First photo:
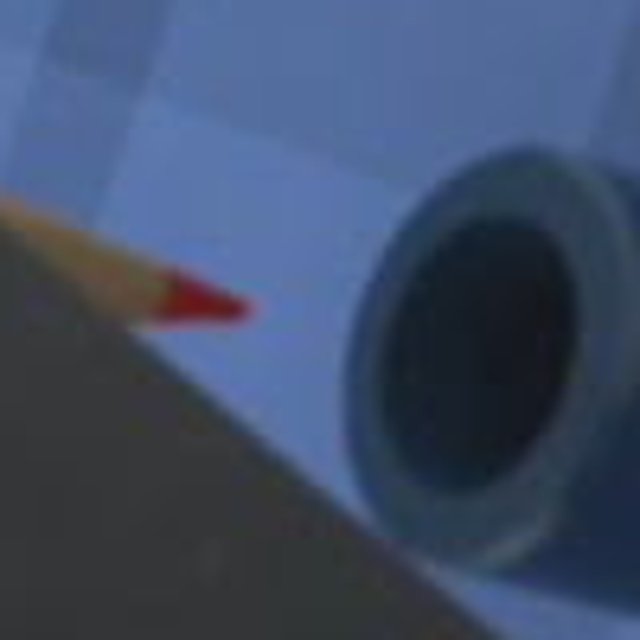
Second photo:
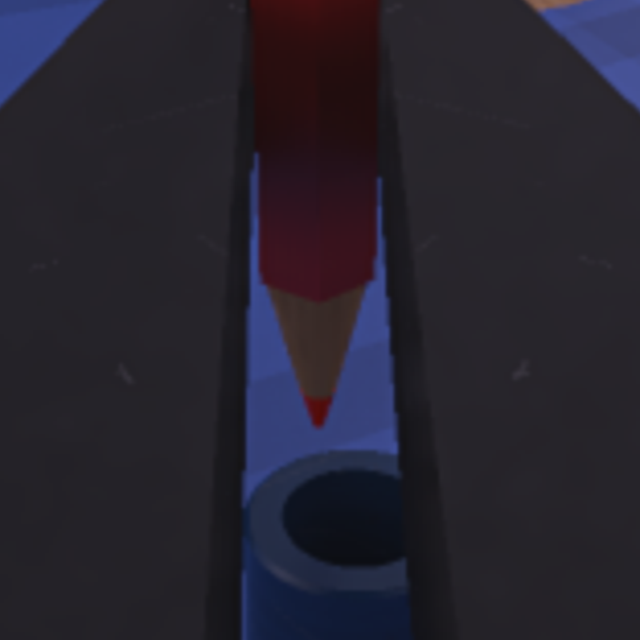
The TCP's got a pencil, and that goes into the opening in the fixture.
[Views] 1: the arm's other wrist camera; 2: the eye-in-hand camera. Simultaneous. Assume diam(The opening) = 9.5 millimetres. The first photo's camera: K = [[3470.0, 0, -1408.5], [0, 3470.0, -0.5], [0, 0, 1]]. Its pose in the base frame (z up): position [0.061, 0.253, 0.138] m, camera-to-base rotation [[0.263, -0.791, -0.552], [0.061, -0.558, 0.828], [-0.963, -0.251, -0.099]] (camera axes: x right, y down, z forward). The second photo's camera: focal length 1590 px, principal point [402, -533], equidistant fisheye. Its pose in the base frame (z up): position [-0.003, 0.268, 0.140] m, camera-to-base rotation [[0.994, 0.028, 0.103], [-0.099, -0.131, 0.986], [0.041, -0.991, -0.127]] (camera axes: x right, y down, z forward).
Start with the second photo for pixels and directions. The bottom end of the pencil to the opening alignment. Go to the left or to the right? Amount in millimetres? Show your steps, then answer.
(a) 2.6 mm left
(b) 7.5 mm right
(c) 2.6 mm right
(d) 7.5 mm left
Leading end at [318, 424], opening at [356, 517]
Gap along the axis ≈ 6.1 mm
Pushed straight in, it lands at [317, 490]
Its miss has a component of 40.4 px to the left
Scale that way ≈ 15.69 px/mm
Offset = 40.4 / 15.69 = 2.6 mm
Final answer: c
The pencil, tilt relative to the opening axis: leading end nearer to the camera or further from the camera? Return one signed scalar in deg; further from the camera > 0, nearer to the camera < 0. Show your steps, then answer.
If it were straight, the pencil would be seen about 48° from end-on
It's seen about 44° from end-on
Its tail end leans 48 - 44 = 4° nearer to the camera, so its leading end points further from the camera
Final answer: 4
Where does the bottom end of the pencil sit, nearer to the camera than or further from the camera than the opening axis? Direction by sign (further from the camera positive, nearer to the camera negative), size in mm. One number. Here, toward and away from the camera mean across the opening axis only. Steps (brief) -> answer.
The second photo: leading end at [318, 424], opening at [356, 517]
The first photo: leading end at [241, 310], opening at [475, 353]
Let g be the gap along the axis, d the offset away from the second photo's camera, and s the offset to the right in the second photo
s ≈ -2.6 mm
In the second photo it looks 6.0 mm out along the axis: 0.71 g + 0.71 d + 0.01 s = 6.0
In the first photo it looks 0.6 mm across the axis (down is positive): -0.59 d - 0.81 s = 0.6
Solving: g = 5.9 mm, d = 2.6 mm
Final answer: 2.6
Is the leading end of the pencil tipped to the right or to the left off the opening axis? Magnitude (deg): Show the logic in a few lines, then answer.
Leading end at [318, 424]
30 mm back along its center line: [314, 34]
If it were straight, that would be at [328, 14]
The difference has a component of 13.2 px to the left
At about 18.53 px/mm, that's 13.2 / 18.53 = 0.7 mm
Its tail end leans asin(0.7 / 30) = 1° that way, so its leading end points to the right
Final answer: 1° right
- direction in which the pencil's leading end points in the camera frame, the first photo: [0.97, 0.19, 0.14]
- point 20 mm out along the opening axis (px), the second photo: [366, 277]
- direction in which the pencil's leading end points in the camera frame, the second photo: [-0.02, 0.98, 0.20]
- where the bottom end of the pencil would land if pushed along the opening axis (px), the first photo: [405, 354]
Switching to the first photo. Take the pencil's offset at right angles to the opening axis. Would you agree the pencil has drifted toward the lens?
No
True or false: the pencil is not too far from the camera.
False
